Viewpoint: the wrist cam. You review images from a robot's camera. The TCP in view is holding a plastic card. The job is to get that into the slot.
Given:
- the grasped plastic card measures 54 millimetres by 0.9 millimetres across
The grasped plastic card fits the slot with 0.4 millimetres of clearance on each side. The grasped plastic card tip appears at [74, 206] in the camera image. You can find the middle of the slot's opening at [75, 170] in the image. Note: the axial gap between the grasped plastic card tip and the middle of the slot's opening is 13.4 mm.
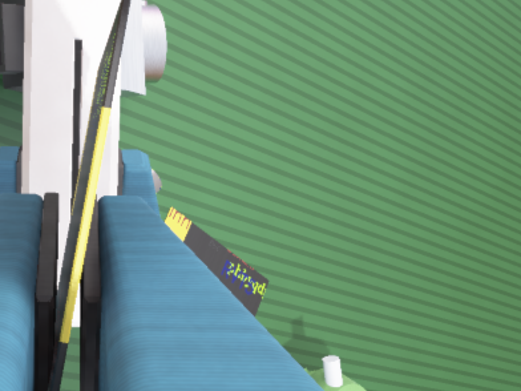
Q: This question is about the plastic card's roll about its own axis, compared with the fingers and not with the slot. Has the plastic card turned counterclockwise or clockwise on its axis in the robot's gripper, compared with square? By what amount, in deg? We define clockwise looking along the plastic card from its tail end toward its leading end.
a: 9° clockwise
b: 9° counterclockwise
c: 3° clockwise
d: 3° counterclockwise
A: a
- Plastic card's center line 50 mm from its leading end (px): [75, 233]
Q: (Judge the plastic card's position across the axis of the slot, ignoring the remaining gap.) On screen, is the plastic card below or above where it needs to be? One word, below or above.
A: below
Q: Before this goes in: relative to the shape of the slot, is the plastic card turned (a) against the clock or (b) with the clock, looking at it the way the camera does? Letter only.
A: b
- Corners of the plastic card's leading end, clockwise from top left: [96, 77], [100, 77], [53, 333], [49, 332]
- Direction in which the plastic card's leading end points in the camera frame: [-0.04, -0.06, 1.00]
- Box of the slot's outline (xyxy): [68, 42, 82, 293]
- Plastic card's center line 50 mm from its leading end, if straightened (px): [75, 247]
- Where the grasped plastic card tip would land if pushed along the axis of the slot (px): [74, 199]
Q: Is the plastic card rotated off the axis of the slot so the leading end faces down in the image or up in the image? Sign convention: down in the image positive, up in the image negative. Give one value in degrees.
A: 2
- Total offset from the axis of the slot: 6.2 mm
